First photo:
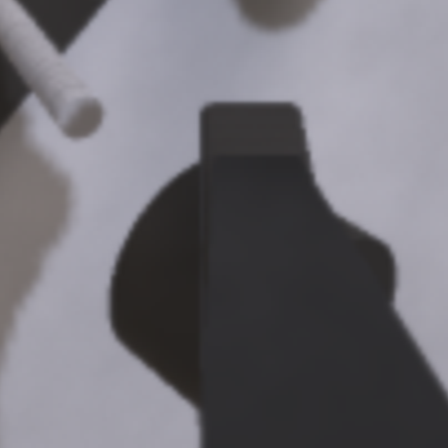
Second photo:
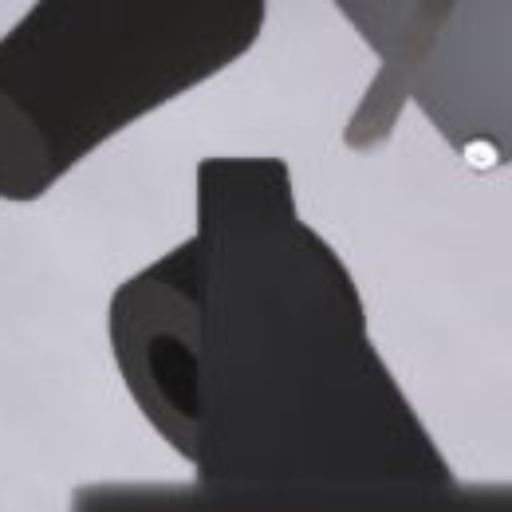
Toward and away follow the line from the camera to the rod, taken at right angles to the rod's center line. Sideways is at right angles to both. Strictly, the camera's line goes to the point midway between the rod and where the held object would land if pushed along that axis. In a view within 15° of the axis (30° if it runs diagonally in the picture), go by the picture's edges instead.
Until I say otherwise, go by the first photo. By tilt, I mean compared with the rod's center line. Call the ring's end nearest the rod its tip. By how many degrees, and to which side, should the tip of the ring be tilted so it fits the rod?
14° to the right
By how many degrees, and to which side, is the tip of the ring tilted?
14° to the left
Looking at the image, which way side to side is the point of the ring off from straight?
Left
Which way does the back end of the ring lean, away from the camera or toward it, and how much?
Away from the camera, 12 degrees.
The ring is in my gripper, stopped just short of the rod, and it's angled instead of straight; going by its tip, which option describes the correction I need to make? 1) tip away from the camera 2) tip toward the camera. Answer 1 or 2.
1
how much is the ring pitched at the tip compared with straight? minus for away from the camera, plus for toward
+12°
